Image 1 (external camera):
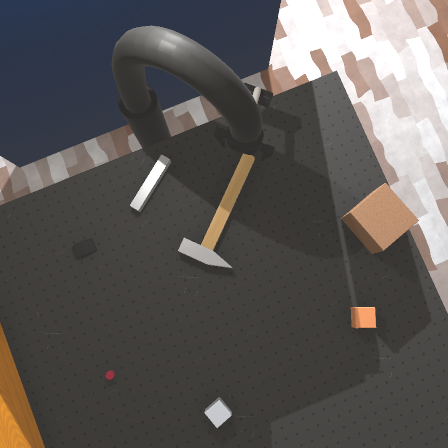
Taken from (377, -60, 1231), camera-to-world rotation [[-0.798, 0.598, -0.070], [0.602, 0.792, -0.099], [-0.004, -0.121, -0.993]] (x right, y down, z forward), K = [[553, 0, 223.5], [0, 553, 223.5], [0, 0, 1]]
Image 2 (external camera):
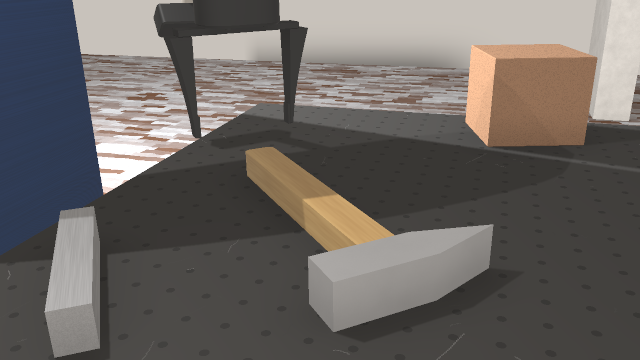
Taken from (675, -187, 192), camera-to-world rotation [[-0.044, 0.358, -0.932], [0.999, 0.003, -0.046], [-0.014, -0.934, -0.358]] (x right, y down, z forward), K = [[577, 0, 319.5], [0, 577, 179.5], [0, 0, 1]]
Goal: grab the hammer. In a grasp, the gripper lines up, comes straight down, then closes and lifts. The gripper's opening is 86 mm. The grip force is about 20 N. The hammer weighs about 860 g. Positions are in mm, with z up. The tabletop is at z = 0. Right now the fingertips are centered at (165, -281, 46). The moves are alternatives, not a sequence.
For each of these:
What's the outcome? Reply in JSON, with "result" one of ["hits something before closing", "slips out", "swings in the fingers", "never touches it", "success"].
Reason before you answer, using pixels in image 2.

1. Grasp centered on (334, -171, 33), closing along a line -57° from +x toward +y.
Open fingertips: (314, 236) and (423, 206)
Their height above the table: 33 mm
Way in: clear.
Between the pads: nothing. They close 9 mm short of it.
Answer: {"result": "never touches it"}

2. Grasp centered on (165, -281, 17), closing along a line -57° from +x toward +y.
Open fingertips: (202, 167) and (287, 151)
Their height above the table: 17 mm
Way in: clear.
The fingers overlap it by 7 mm from their tips.
Width at the pads: 28 mm
Once gripped, the pads press on it head-on.
Weight: about 860 g
Center of mass: (382, 263), 226 mm horizontally from the middle of where it's gripped
That's more twist than the pads can resist.
Answer: {"result": "swings in the fingers"}
